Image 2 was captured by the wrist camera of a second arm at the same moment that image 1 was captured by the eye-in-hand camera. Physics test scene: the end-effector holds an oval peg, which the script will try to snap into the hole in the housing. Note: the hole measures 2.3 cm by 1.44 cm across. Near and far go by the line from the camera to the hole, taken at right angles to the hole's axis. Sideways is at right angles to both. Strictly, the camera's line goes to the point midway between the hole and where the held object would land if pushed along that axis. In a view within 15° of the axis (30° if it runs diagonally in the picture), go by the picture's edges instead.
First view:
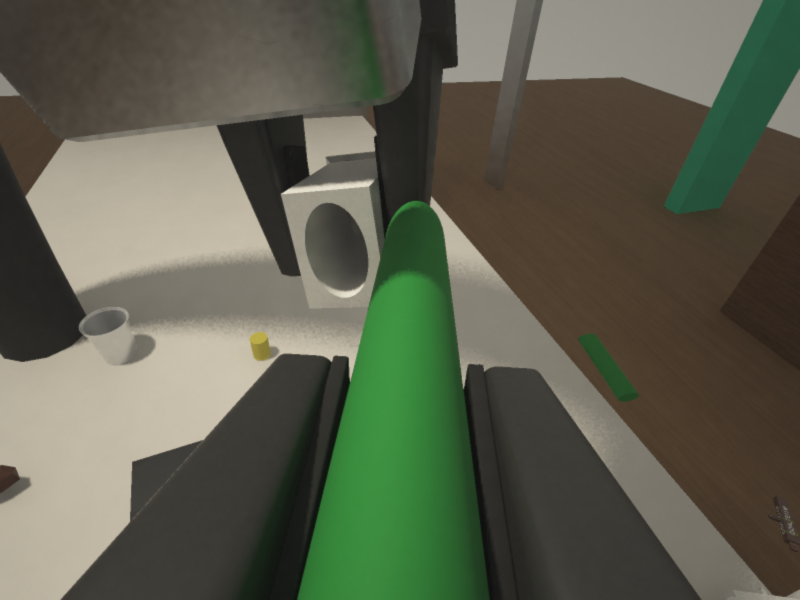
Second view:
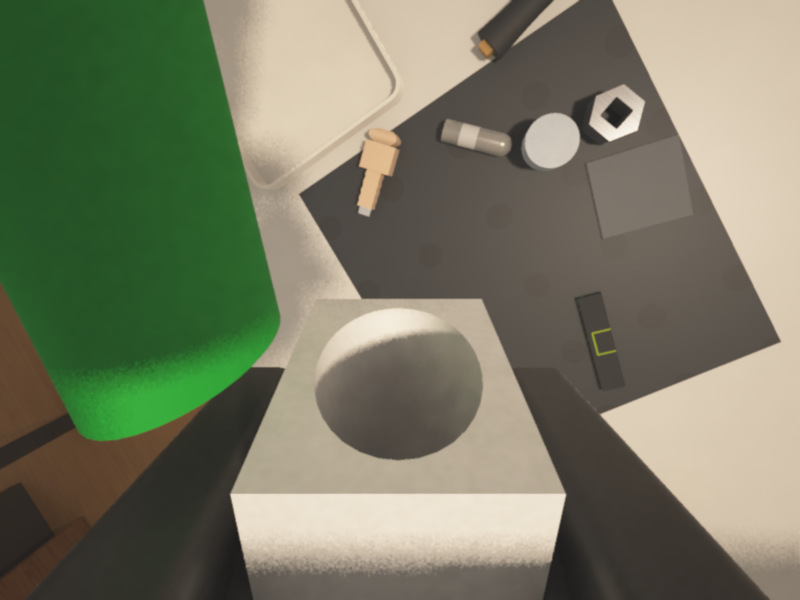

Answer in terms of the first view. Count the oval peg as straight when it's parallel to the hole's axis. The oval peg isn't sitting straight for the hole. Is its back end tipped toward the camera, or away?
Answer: Toward
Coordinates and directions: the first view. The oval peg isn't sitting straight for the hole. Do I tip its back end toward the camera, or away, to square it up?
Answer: Away
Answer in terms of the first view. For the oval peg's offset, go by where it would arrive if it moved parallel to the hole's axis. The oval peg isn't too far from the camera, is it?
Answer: No, it isn't.
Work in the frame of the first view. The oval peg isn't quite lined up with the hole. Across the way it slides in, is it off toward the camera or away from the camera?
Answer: toward
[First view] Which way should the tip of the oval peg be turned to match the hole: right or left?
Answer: Right
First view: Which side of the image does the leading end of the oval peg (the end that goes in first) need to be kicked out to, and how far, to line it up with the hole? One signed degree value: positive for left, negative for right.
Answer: -5.0°
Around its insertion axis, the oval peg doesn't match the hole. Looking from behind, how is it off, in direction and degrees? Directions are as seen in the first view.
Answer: Clockwise by 9.2°
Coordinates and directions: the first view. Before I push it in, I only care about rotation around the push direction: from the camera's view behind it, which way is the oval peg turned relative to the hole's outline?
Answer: Clockwise
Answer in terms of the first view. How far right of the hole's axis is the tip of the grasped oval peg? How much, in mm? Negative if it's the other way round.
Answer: 14.7
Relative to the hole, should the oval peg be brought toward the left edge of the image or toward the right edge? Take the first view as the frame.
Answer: It should be brought toward the left edge.
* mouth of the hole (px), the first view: (336, 252)
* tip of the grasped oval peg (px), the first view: (414, 250)
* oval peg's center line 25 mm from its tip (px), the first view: (411, 305)
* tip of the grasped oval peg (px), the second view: (195, 353)
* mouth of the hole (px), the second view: (398, 363)
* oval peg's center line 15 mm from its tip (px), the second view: (135, 180)
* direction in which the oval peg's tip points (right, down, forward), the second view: [0.10, 0.91, 0.41]
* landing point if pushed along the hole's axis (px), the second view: (197, 361)
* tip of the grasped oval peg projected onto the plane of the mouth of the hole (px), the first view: (414, 249)
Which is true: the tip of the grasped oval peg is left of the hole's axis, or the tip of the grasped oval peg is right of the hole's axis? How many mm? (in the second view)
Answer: 17.2 mm left
